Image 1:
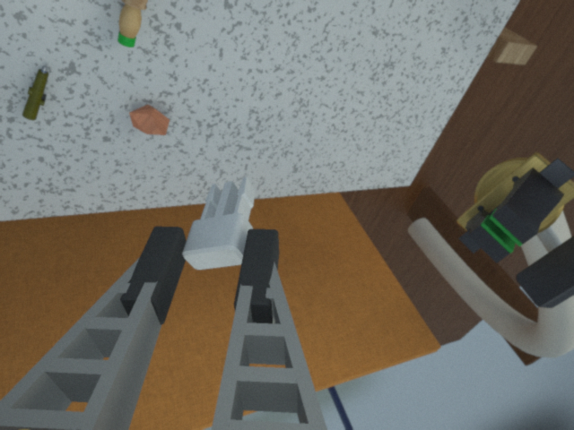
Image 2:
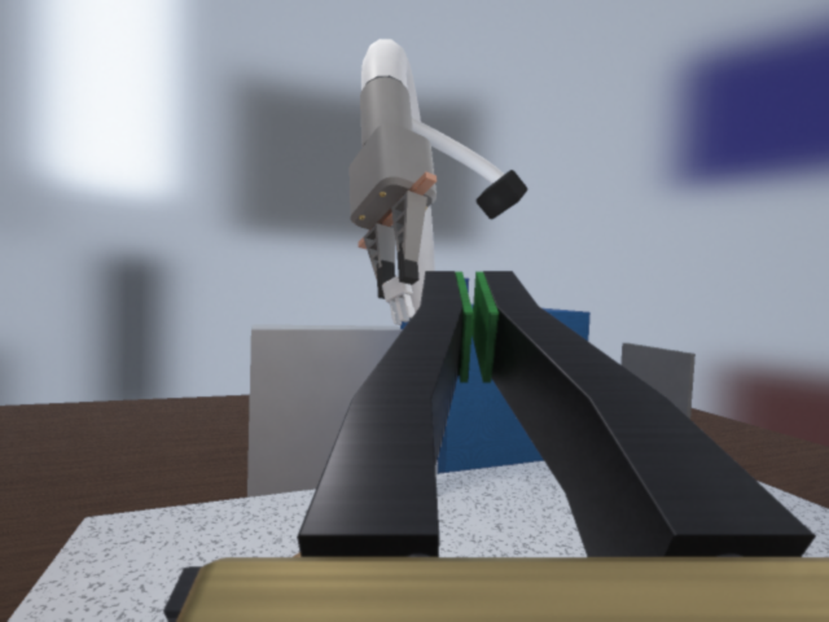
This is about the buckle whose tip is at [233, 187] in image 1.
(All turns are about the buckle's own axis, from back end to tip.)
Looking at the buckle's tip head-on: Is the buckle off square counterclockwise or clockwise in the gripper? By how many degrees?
20° clockwise
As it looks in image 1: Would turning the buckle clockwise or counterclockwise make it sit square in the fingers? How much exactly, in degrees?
20° clockwise
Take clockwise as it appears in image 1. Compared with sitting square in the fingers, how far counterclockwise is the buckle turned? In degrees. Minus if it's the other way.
20
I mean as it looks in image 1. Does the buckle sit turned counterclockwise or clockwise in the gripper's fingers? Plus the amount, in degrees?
20° counterclockwise
